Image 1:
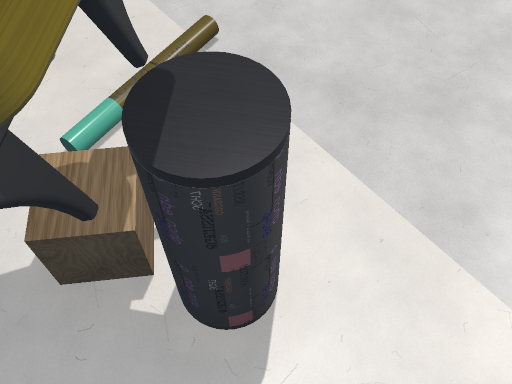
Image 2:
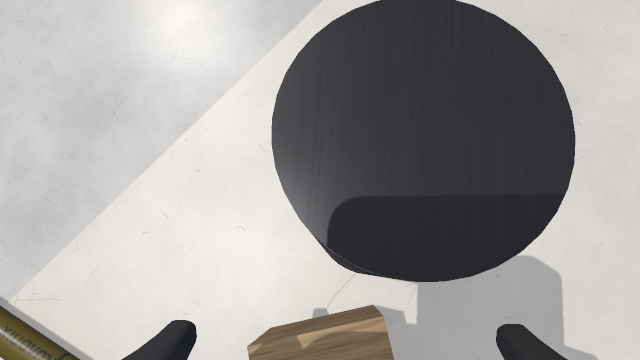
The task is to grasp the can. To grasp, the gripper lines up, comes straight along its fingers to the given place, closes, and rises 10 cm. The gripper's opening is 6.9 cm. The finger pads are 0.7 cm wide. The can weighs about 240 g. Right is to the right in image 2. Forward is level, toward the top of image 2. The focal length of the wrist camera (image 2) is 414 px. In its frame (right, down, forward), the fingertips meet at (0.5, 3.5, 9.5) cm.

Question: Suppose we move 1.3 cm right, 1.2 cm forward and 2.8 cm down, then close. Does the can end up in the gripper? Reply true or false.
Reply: false
